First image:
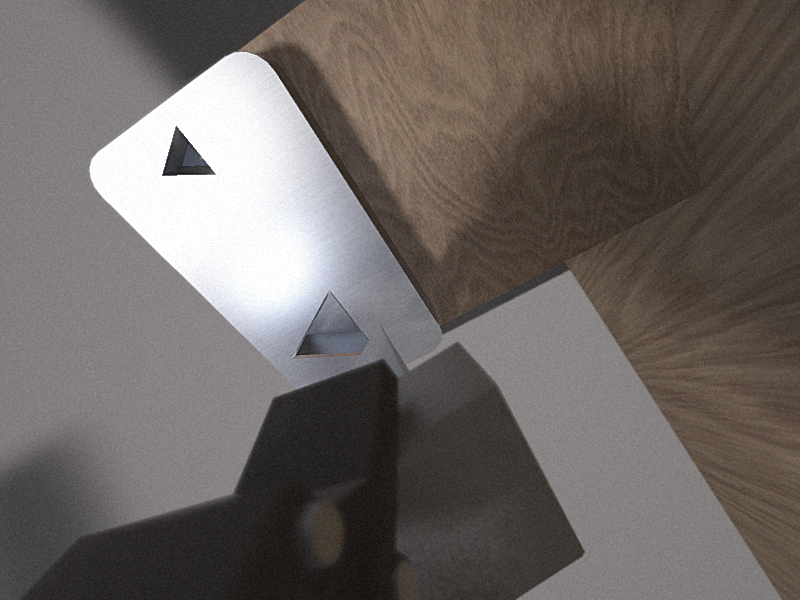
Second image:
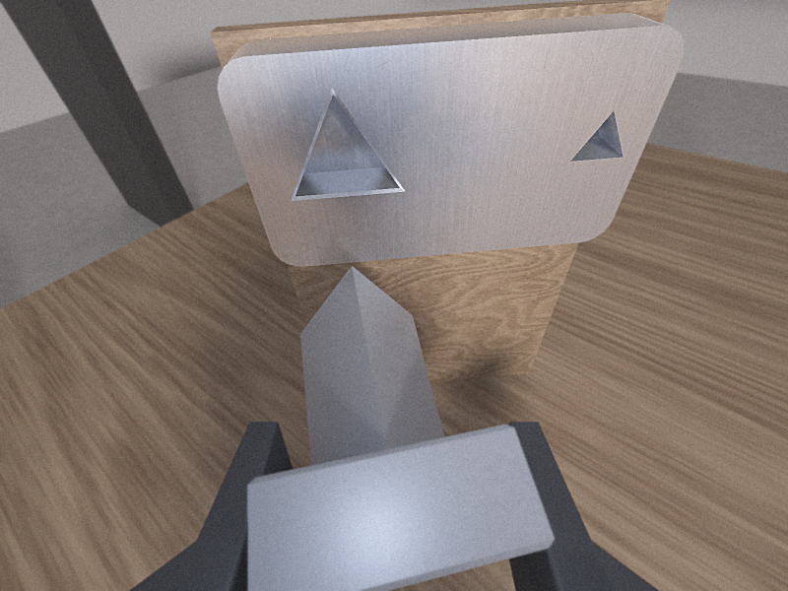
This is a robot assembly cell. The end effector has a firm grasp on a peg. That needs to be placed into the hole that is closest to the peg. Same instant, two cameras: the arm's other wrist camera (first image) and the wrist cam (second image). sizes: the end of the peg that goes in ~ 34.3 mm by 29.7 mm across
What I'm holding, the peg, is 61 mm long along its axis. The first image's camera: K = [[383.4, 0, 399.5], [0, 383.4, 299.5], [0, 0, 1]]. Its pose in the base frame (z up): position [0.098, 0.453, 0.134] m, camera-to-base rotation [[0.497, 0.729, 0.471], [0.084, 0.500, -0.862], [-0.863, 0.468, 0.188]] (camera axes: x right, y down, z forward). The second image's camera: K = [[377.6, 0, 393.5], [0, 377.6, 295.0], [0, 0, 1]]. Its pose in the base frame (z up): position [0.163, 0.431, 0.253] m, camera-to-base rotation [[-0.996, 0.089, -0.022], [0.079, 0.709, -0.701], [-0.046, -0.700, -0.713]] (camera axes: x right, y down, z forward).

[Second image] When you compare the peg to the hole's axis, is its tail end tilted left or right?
Right

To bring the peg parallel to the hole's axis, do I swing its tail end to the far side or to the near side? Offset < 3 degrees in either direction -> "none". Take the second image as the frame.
Near side

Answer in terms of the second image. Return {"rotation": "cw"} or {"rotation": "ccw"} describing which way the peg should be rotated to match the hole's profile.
{"rotation": "ccw"}

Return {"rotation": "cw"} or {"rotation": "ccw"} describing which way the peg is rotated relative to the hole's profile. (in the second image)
{"rotation": "cw"}

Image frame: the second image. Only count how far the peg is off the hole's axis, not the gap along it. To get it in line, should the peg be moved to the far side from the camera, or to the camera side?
To the camera side, 21.2 mm.

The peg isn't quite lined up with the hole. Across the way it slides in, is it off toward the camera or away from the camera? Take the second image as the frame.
away

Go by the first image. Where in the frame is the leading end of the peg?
(379, 380)

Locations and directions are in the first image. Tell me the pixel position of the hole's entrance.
(334, 335)

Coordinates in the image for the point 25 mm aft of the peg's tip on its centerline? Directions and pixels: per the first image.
(394, 427)

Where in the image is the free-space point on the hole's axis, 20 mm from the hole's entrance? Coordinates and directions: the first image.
(330, 365)

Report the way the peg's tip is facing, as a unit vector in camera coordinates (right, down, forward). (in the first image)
[-0.22, -0.29, 0.93]

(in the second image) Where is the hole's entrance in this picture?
(343, 164)

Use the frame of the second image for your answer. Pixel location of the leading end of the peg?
(355, 307)

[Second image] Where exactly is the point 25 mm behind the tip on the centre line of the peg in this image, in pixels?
(371, 393)

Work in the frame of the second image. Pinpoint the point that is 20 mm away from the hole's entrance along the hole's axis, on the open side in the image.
(342, 197)

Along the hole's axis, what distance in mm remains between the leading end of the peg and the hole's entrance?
42.9 mm

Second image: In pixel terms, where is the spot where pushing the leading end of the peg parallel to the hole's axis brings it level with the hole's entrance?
(354, 221)

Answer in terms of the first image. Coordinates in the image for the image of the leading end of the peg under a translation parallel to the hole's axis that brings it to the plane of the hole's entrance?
(375, 310)
